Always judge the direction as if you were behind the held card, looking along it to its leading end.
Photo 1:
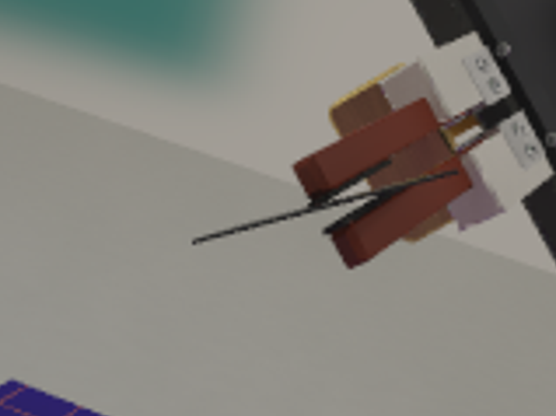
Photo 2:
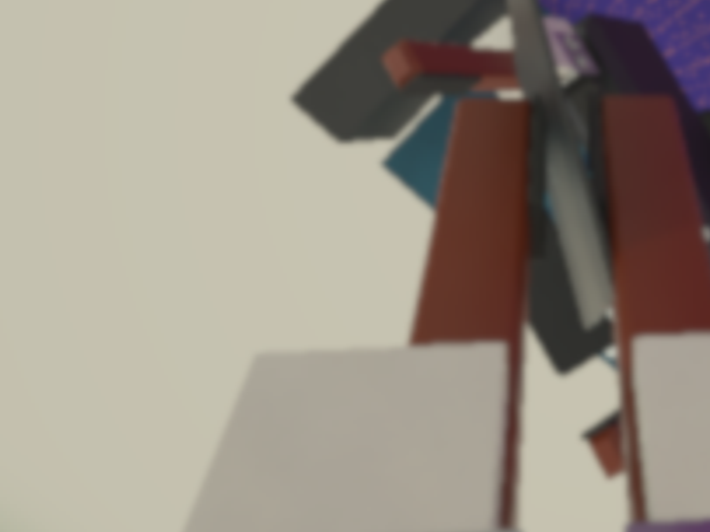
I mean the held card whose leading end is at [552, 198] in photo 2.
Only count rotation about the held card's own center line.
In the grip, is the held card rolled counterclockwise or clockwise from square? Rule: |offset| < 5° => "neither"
counterclockwise
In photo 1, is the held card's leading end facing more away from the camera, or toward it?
toward
